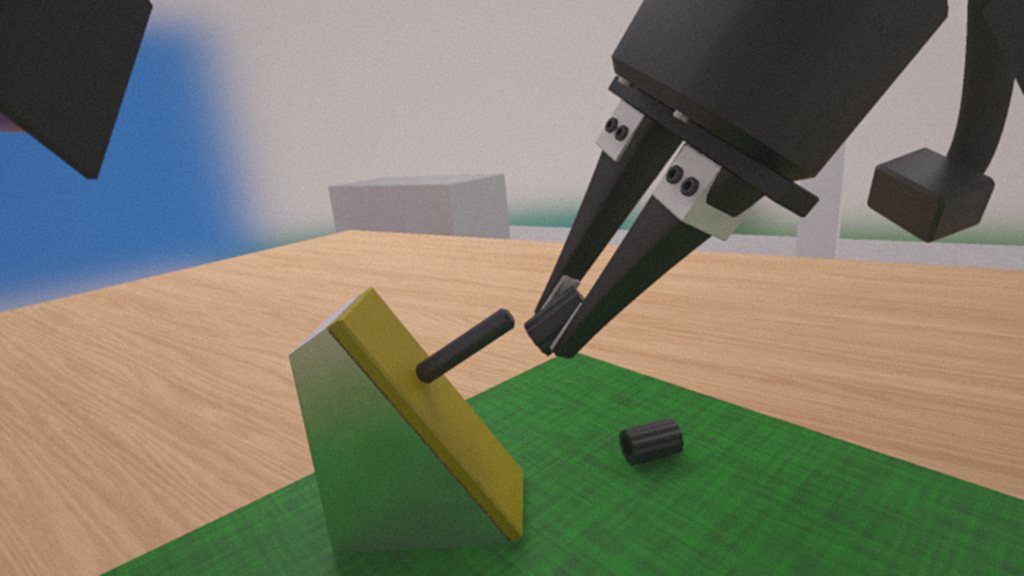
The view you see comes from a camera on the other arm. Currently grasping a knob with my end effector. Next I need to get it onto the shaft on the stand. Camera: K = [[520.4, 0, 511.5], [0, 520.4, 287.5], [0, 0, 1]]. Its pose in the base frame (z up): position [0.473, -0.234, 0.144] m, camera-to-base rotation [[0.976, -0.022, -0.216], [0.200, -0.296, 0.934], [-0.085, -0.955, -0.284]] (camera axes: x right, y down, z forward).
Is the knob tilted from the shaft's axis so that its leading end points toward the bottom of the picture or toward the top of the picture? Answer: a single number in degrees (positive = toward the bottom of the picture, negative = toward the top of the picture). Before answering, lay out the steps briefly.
Leading end at [536, 339]
10 mm back along its center line: [557, 323]
If it were straight, that would be at [558, 325]
The difference has a component of 2.2 px toward the top of the picture
At about 2.69 px/mm, that's 2.2 / 2.69 = 0.8 mm
Its back end leans asin(0.8 / 10) = 5° that way, so its leading end points toward the bottom of the picture
Answer: 5

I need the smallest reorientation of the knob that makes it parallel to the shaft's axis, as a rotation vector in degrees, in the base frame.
[0, 4, -1]

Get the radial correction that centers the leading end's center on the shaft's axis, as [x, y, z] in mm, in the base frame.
[-6.5, -7.9, 13.1]

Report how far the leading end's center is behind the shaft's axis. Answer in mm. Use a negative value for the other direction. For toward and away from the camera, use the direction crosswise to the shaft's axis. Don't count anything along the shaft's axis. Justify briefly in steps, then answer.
Leading end at [536, 339], shaft at [510, 315]
Gap along the axis ≈ 0.8 mm
Pushed straight on, it lands at [534, 341]
Its miss has a component of 6.3 px away from the viewer
Scale that way ≈ 0.57 px/mm
Offset = 6.3 / 0.57 = 11.1 mm
Answer: 11.1

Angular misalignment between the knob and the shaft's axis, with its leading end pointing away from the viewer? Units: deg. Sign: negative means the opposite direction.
0

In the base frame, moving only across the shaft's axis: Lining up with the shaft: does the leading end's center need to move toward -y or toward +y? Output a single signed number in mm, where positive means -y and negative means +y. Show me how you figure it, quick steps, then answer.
Move toward the bottom of the picture ≈ -12.5 mm, along [0.53, -0.21, -0.82]
Move away from the viewer ≈ -10.9 mm, along [-0.02, 0.97, -0.26]
y: -12.5 × -0.21 + -10.9 × 0.97 = -7.9 mm
Answer: 7.9

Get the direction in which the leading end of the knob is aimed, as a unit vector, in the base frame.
[-0.80, -0.18, -0.57]

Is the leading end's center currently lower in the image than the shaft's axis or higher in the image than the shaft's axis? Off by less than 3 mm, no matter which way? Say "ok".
lower

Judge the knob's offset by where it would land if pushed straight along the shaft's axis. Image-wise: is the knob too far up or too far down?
Too far down
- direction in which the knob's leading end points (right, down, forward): [-0.77, 0.62, 0.17]
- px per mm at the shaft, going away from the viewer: 0.6
